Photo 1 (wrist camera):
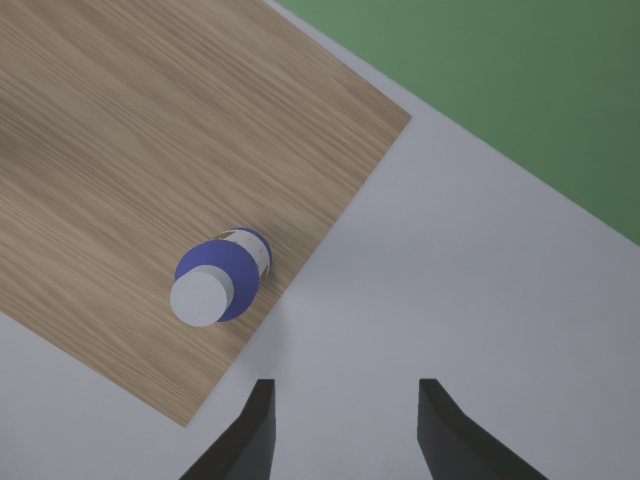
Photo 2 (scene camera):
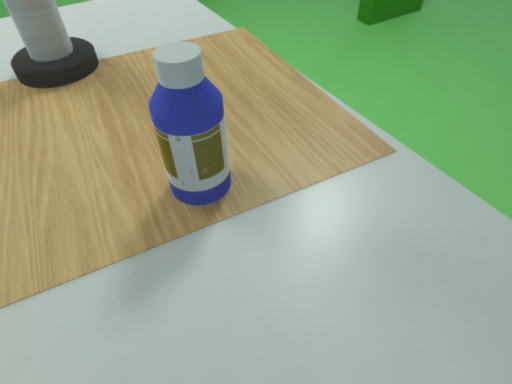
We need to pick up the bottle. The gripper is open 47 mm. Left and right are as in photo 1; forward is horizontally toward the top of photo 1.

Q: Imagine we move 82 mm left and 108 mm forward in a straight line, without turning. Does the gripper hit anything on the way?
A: No.
